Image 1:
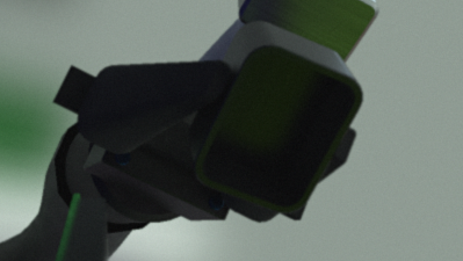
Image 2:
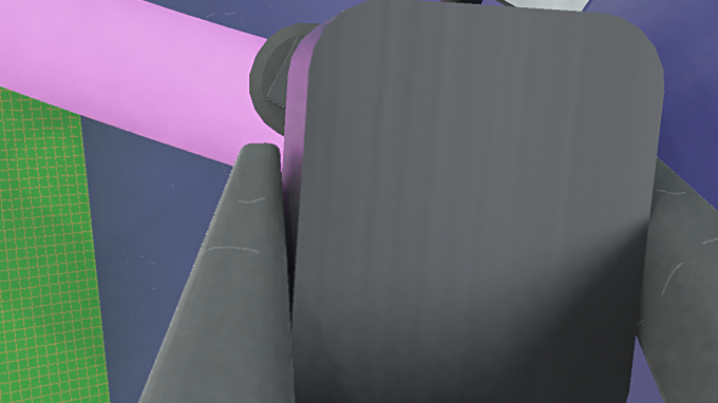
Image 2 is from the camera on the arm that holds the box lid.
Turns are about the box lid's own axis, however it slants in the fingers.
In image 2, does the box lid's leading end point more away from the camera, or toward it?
away
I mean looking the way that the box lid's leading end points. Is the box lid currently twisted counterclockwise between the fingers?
no
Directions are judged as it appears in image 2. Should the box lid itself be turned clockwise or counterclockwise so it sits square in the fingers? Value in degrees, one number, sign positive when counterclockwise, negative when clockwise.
5
